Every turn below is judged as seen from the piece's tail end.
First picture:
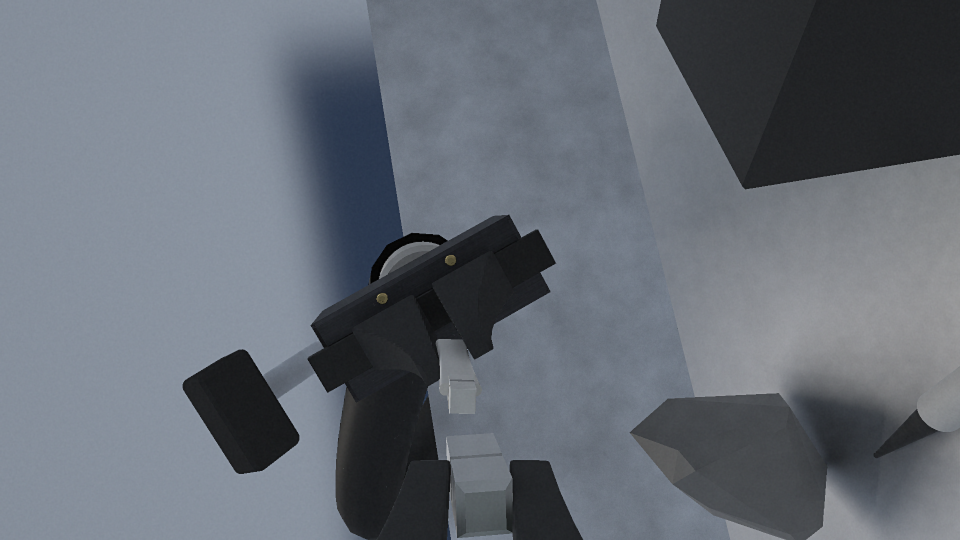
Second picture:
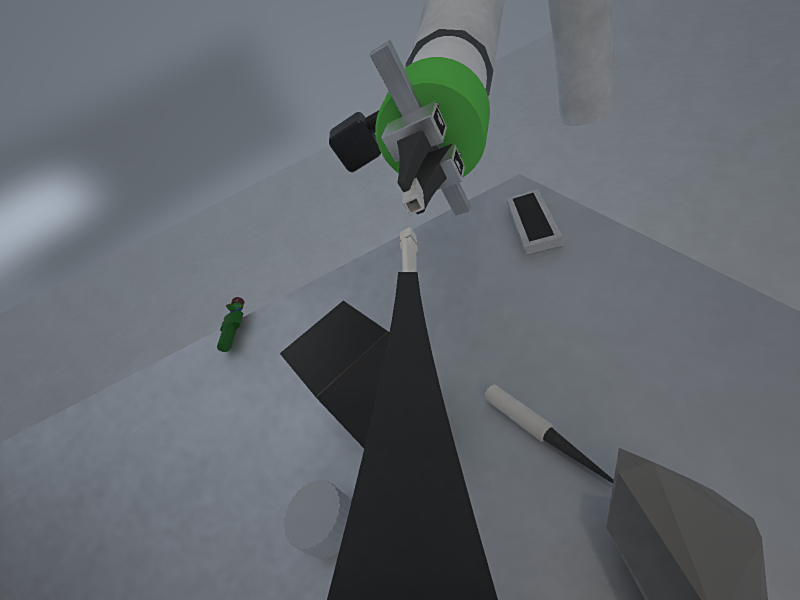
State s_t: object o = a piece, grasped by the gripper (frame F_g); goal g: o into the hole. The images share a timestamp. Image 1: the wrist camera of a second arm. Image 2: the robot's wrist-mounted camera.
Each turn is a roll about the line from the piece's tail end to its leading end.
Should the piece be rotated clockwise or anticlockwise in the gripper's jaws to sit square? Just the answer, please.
clockwise
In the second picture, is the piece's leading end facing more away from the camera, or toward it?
away
